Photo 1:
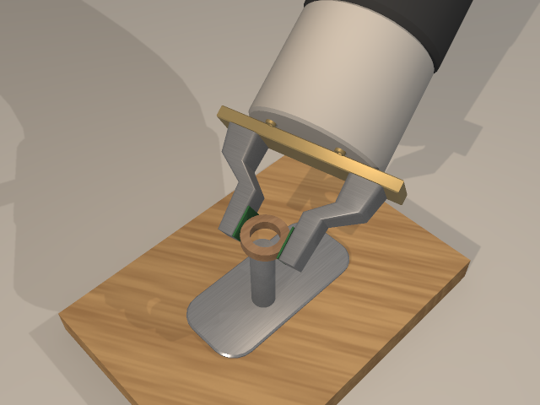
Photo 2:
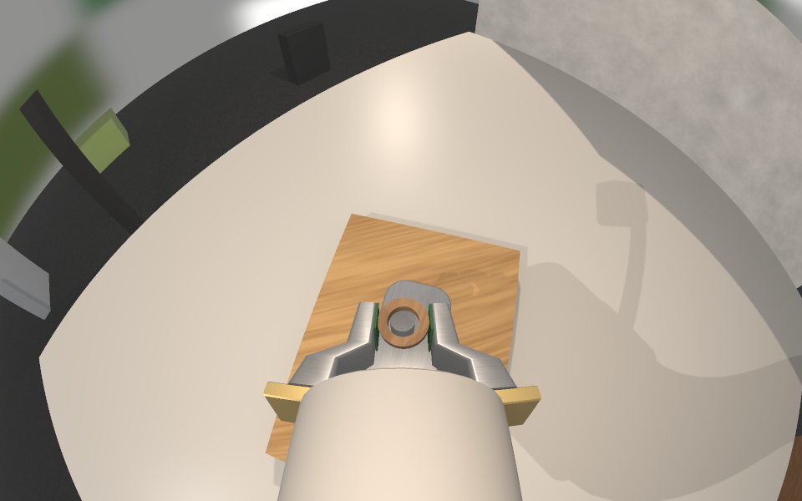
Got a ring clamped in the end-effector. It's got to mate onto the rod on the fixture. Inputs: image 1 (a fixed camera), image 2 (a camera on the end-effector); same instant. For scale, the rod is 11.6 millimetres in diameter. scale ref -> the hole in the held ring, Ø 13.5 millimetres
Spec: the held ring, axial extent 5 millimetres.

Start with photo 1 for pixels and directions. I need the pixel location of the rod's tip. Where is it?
(262, 249)
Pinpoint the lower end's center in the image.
(265, 241)
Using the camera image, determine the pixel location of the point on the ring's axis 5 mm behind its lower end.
(265, 234)
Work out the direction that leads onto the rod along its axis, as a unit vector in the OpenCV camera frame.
[0.01, 0.66, 0.75]
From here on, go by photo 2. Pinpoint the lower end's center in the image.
(403, 324)
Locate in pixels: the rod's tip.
(402, 318)
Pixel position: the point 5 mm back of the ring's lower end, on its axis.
(403, 321)
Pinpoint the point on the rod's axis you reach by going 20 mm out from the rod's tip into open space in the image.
(402, 304)
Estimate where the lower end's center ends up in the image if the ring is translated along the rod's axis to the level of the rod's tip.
(403, 325)
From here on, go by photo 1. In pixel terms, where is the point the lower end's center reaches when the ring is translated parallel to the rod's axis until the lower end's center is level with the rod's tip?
(265, 243)
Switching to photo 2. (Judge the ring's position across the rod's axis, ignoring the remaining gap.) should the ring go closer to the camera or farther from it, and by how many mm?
farther from the camera, 3.2 mm
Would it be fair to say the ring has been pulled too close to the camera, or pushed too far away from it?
pulled
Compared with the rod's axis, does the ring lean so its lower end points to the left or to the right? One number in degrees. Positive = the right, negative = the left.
3
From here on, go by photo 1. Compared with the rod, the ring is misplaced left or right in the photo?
Right
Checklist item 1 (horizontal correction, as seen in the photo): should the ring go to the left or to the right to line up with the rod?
Left
